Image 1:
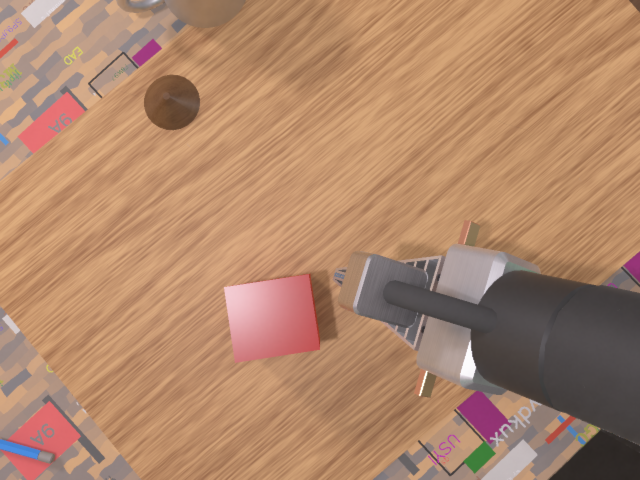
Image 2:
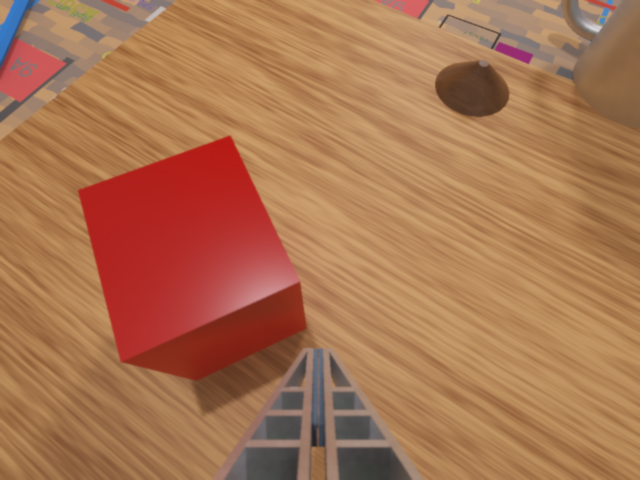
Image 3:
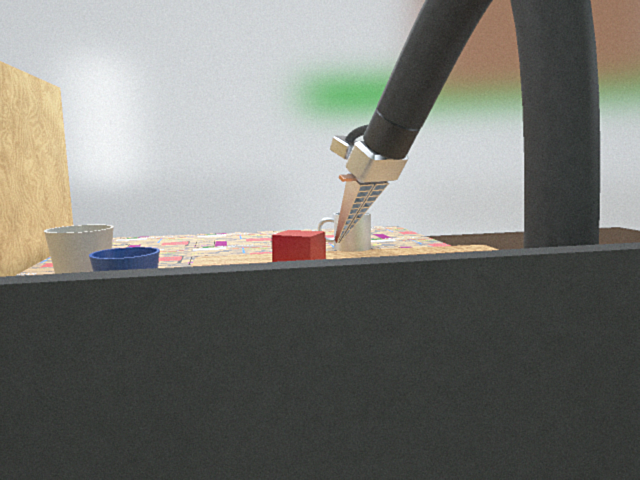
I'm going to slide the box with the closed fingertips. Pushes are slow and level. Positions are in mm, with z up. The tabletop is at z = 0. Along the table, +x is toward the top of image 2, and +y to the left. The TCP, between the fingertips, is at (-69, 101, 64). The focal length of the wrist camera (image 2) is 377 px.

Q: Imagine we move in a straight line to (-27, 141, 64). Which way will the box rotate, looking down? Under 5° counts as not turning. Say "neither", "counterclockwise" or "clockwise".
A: counterclockwise

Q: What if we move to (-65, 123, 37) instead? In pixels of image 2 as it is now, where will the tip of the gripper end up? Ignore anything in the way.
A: (267, 356)

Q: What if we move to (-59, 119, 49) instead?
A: (273, 334)

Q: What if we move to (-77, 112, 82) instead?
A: (281, 375)

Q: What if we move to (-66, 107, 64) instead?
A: (302, 349)
